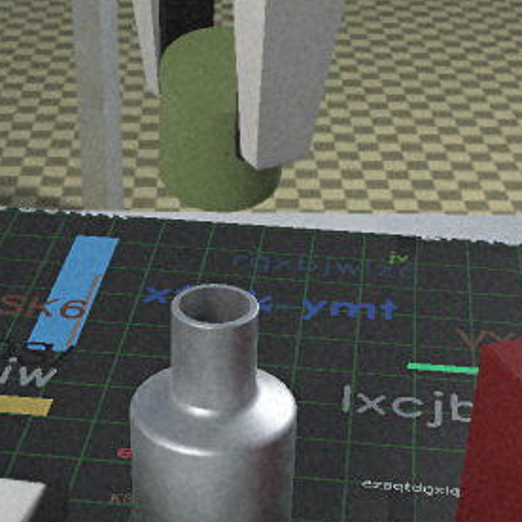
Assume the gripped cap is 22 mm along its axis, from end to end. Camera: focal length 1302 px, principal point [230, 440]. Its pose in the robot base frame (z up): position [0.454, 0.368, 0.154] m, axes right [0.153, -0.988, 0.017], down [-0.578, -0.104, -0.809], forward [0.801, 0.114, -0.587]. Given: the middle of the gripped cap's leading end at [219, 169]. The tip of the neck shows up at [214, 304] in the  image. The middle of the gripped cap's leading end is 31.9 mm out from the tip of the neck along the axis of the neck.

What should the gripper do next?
Swing the gripped cap's rear end 2 degrees to the left and 19 degrees further from the camera, pivoting on its bottom. Move the gripped cap 1 mm to the left and 8 mm further from the camera. Then push it straight on.

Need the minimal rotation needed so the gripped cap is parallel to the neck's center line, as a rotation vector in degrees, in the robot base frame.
[-5, 18, 0]

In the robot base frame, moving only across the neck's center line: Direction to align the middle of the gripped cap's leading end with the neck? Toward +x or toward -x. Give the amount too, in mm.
+x, 8 mm

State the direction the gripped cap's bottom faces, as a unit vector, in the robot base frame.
[0.31, 0.09, -0.95]
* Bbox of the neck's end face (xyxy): [170, 283, 258, 327]
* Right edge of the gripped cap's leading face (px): [281, 172]
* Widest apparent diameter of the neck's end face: 88 px
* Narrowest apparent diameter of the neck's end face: 44 px
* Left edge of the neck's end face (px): [170, 304]
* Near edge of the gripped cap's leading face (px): [218, 213]
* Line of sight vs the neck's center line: 60 degrees
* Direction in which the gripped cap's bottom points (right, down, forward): [-0.06, 0.58, 0.81]
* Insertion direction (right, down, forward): [-0.02, 0.81, 0.59]
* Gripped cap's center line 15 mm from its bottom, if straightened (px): [221, 87]
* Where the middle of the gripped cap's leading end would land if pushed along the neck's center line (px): [217, 325]
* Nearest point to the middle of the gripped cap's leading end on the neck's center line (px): [216, 151]
